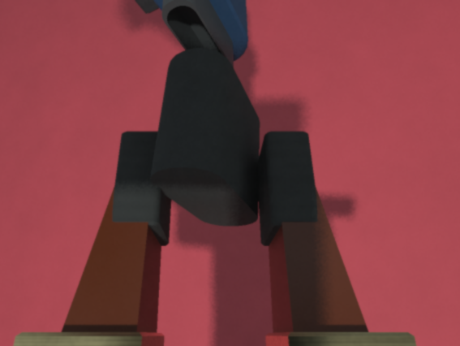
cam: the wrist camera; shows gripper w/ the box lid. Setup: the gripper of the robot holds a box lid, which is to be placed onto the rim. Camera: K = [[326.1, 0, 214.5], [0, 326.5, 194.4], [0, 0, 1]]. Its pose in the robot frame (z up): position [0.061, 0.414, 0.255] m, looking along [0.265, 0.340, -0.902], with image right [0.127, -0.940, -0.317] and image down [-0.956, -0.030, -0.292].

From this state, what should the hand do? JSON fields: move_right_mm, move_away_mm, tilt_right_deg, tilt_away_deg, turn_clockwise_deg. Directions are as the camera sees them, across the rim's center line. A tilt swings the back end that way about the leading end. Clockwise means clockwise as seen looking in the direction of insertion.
{"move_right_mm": -3.9, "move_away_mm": -4.2, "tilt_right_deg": 4, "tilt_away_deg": -1, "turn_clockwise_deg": -3}
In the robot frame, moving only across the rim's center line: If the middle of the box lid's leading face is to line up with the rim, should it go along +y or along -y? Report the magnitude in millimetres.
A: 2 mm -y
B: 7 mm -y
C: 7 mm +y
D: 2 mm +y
D
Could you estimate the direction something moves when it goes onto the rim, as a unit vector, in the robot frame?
[0.98, 0.16, -0.09]
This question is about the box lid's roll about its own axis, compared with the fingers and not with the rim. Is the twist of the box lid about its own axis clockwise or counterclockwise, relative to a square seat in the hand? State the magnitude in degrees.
counterclockwise, 23.9 deg
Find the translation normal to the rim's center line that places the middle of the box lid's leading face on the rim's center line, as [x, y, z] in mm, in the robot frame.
[0.1, 2.2, 5.3]
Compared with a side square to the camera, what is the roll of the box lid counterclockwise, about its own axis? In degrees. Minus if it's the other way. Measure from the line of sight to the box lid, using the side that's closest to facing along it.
26.3
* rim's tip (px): (201,46)
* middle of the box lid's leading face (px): (218,99)
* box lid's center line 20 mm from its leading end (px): (211,182)
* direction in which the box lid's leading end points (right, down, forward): [0.07, -0.92, 0.39]
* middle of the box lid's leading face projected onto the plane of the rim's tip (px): (218,61)
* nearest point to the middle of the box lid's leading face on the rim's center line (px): (200,85)
